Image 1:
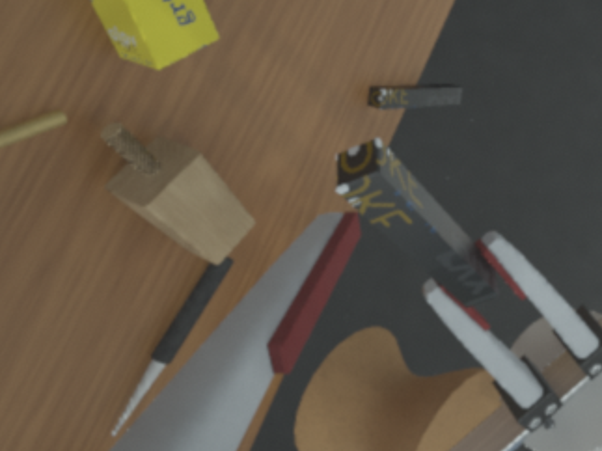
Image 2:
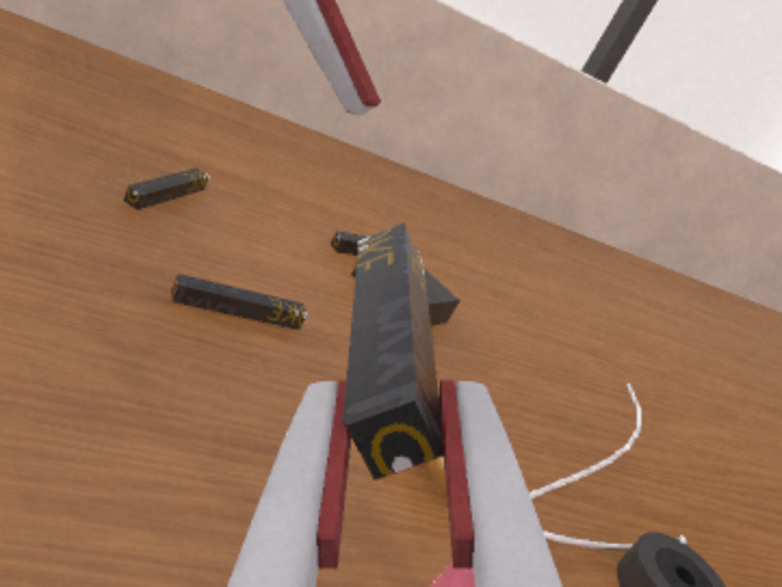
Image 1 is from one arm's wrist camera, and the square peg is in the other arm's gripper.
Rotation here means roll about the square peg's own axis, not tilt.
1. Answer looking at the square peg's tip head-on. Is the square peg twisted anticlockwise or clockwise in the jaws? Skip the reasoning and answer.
Clockwise
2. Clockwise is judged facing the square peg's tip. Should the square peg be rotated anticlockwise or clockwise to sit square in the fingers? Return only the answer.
Anticlockwise
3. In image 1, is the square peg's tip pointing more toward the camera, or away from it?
Toward
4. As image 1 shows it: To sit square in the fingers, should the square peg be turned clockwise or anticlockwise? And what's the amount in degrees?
23° anticlockwise
